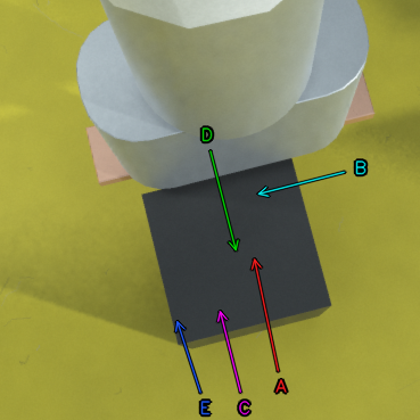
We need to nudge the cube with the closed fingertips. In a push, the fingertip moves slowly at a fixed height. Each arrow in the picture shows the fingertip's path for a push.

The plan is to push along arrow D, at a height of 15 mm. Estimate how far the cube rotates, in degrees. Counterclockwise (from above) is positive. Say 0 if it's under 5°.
0
